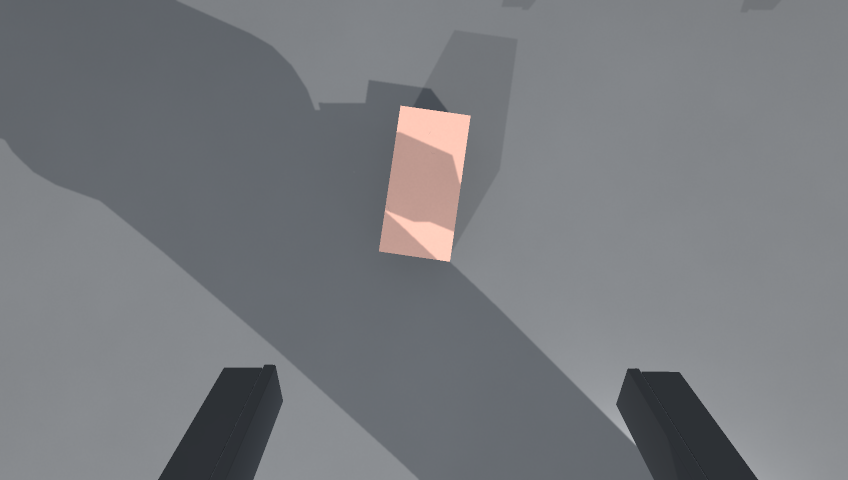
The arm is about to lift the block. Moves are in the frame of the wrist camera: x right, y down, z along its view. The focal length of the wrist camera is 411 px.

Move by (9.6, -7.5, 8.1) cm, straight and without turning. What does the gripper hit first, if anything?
The table

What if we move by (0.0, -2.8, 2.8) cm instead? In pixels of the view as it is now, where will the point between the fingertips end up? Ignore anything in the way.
(444, 247)

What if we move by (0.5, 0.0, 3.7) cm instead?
(460, 340)

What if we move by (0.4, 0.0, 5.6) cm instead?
(450, 327)

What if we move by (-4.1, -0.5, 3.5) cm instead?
(304, 325)

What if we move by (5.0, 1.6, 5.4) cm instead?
(585, 377)

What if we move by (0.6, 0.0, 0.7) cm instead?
(476, 373)

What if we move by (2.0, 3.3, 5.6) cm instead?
(497, 423)

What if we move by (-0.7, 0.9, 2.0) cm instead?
(419, 391)
